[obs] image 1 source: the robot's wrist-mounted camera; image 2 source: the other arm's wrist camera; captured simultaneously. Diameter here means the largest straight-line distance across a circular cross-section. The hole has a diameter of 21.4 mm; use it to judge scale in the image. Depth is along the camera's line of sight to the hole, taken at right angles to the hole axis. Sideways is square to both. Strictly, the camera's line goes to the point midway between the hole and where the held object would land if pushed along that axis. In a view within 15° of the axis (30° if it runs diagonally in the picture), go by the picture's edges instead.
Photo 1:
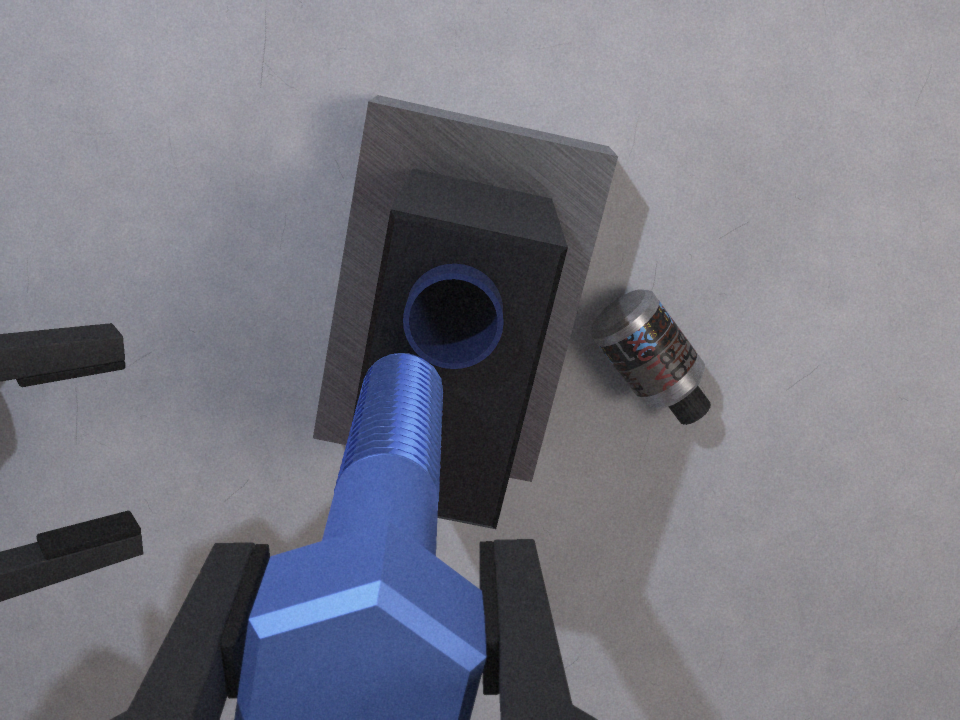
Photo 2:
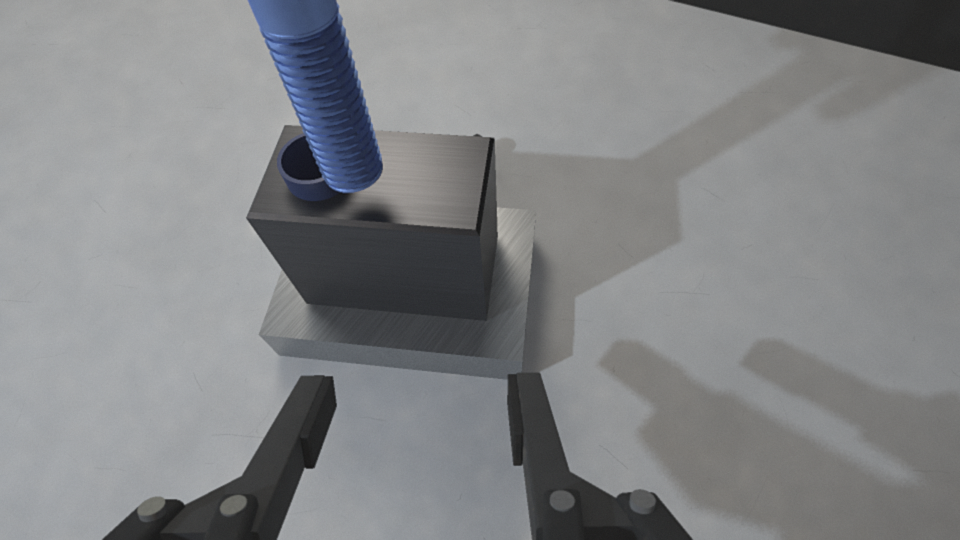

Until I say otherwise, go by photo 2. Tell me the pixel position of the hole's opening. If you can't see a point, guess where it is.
[312, 156]
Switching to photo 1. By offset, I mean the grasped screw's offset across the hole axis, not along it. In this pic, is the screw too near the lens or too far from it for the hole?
Too far
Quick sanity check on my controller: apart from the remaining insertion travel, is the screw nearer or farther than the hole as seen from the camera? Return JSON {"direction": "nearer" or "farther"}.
{"direction": "farther"}
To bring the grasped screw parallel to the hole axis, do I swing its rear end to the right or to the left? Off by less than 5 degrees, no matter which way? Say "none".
none
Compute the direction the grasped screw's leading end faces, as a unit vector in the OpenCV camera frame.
[-0.02, -0.35, 0.93]
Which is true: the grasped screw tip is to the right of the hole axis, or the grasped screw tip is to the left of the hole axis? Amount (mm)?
9 mm left
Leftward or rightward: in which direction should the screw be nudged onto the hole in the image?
Rightward
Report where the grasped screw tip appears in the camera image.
[402, 389]
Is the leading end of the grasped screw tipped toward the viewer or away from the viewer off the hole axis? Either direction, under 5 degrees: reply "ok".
ok
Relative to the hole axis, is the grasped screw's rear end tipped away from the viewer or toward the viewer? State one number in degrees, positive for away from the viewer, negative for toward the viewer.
-1
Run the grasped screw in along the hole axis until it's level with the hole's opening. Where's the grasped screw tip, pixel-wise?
[404, 382]
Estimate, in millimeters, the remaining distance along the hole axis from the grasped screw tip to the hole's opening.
4 mm
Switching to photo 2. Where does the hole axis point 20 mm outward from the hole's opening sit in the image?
[292, 112]
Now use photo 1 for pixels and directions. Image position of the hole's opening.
[453, 322]
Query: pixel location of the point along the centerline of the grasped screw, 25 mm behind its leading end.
[396, 432]
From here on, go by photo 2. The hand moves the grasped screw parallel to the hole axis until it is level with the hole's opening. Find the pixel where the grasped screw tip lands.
[357, 179]
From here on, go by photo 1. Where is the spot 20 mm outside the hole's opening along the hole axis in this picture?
[449, 350]
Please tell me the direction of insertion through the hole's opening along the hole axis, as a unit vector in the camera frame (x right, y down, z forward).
[0.02, -0.36, 0.93]
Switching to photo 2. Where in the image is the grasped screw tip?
[354, 171]
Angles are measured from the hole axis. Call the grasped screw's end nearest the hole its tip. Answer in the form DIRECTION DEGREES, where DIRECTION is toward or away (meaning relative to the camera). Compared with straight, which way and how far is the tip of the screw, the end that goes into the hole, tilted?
toward 2
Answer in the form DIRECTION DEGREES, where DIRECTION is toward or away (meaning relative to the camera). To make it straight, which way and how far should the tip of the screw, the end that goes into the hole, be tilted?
away 2
